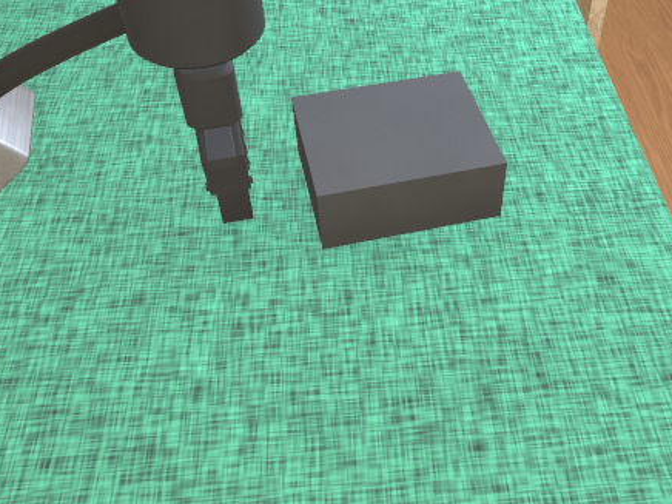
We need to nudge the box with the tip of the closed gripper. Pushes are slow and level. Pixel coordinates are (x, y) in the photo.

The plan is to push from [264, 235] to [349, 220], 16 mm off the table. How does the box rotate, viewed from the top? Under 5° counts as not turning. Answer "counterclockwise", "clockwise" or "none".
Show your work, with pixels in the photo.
In the photo, it goes mostly right.
The center of mass is at [394, 155]. Projected to the push's height, it's at [394, 162].
The push's line passes below the center of mass.
Pushing right, below the center of mass, turns it counterclockwise.
Answer: counterclockwise
